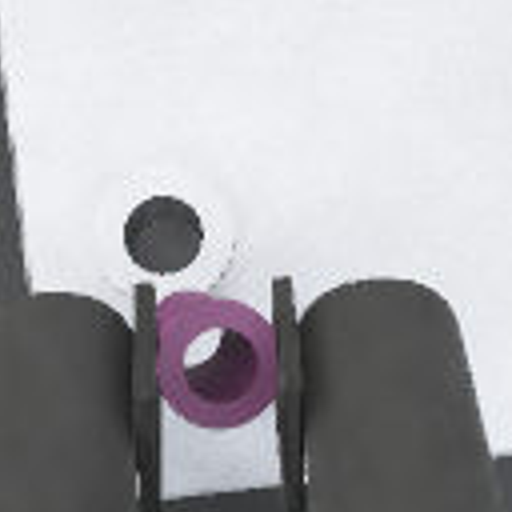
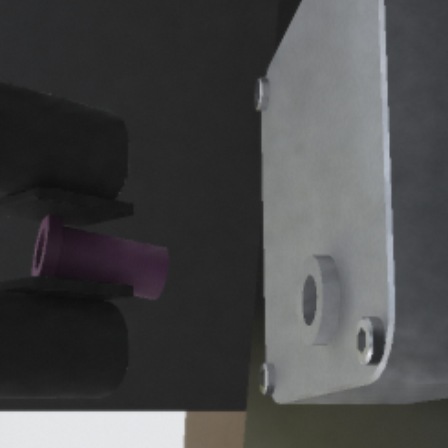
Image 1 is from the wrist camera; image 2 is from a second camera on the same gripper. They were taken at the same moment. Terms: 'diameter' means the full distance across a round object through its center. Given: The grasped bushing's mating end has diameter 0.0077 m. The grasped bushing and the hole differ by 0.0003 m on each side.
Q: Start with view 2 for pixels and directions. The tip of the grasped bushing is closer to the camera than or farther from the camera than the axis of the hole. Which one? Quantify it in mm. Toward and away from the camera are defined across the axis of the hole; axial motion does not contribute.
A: 11.1 mm closer
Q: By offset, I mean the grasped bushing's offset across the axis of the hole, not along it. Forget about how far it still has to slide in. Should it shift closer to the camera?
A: No
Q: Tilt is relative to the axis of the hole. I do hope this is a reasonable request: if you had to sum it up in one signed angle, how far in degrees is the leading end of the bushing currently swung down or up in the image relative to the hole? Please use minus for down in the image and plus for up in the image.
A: -10°
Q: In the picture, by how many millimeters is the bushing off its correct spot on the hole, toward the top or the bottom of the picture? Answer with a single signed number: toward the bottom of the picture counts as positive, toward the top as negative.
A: -3.8 mm
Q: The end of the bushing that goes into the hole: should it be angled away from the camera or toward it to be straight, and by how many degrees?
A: Toward the camera, 11°
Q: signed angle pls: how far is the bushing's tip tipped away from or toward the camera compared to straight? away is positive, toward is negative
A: +11°
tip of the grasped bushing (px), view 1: (187, 332)
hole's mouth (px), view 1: (163, 235)
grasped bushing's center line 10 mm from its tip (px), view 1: (205, 350)
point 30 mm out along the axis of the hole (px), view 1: (152, 199)
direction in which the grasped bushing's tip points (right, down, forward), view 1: [-0.13, -0.14, 0.98]
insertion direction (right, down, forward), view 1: [0.03, 0.06, 1.00]
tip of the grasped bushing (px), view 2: (159, 273)
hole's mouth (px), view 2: (309, 300)
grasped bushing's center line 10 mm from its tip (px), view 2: (93, 260)
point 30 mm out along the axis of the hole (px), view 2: (124, 298)
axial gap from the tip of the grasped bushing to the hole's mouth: 25.6 mm
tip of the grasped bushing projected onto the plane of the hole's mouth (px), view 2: (331, 276)
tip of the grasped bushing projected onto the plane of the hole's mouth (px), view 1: (192, 344)
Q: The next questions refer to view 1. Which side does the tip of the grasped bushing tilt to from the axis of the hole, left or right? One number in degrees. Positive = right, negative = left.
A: -9
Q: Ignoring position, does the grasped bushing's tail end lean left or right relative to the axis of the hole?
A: right
